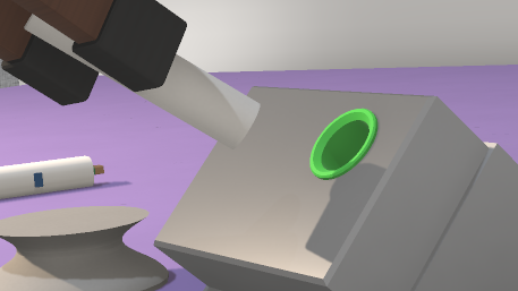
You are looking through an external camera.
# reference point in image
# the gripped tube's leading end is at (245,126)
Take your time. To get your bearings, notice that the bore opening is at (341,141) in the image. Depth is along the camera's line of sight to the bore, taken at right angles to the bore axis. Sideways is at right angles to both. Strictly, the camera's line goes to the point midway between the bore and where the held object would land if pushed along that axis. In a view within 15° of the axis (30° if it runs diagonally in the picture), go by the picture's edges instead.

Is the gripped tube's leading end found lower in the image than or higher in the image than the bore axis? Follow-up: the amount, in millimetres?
lower, 11.3 mm

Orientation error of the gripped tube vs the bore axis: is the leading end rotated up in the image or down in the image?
up

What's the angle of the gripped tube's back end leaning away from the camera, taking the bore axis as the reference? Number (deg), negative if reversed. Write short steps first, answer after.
If it were straight, the gripped tube would be seen about 62° from end-on
It's seen about 80° from end-on
Its back end leans 80 - 62 = 18° away from the camera, so its leading end points toward the camera
Answer: 18

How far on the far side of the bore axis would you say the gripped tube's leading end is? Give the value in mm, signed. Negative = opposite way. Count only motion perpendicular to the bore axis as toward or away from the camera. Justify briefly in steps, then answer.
Leading end at (245,126), bore at (341,141)
Gap along the axis ≈ 18.2 mm
Pushed straight in, it lands at (300,173)
Its miss has a component of 9.3 px away from the camera
Scale that way ≈ 2.34 px/mm
Offset = 9.3 / 2.34 = 4.0 mm
Answer: 4.0
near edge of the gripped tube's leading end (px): (248,131)
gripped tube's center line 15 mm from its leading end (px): (185,91)
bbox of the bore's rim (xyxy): [317, 116, 365, 167]
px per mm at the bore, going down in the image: 4.5
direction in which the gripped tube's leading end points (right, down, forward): [0.82, 0.50, 0.28]
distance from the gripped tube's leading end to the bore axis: 12.0 mm
